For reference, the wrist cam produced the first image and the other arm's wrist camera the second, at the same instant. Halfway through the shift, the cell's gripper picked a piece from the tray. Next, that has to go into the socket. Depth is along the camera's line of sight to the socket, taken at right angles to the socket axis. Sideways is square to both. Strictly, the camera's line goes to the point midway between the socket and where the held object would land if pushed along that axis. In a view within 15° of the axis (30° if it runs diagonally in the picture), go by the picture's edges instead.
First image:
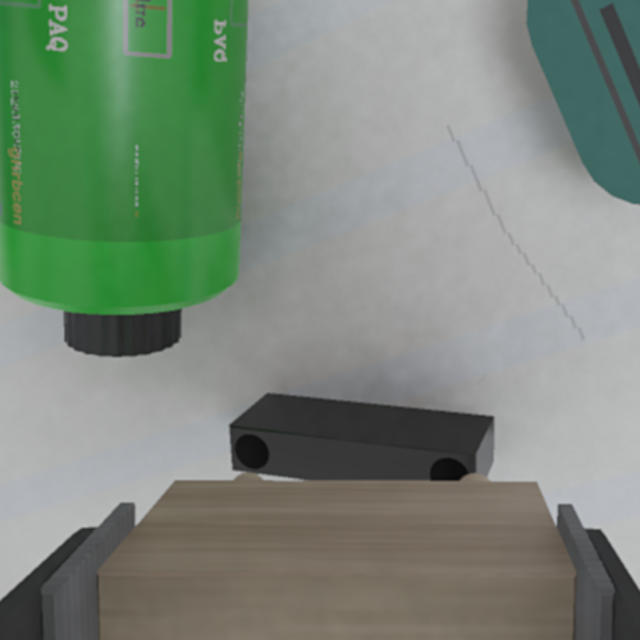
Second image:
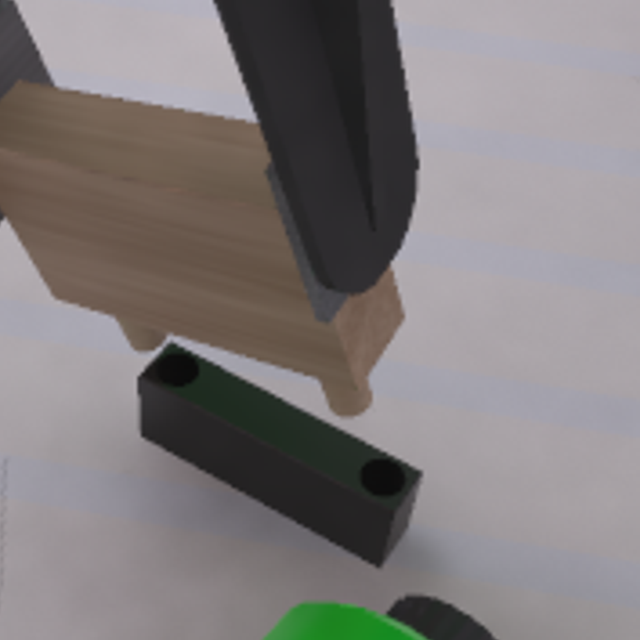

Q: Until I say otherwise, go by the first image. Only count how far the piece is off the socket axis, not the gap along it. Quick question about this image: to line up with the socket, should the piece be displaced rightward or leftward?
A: It should be displaced leftward.
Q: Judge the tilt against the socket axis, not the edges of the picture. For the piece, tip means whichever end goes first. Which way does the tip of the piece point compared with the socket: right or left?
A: Left
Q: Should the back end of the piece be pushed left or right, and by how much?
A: Left, 8°
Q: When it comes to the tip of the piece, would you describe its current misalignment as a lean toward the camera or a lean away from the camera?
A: Away
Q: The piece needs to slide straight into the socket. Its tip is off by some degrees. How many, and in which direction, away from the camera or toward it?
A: 17 degrees, away from the camera.
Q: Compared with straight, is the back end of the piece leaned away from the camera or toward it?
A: Toward the camera
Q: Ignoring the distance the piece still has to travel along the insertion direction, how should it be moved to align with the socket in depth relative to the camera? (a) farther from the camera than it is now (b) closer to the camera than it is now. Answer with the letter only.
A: a
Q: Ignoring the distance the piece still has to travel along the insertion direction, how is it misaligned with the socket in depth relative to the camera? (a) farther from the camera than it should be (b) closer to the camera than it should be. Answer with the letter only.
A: b
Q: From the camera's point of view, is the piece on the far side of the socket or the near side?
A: The near side
